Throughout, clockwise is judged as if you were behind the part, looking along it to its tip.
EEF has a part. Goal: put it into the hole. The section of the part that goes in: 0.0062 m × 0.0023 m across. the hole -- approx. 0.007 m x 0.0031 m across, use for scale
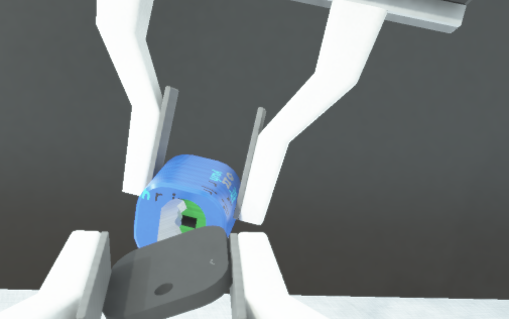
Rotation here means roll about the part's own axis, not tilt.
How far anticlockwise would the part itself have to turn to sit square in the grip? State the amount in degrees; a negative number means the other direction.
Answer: -21.6
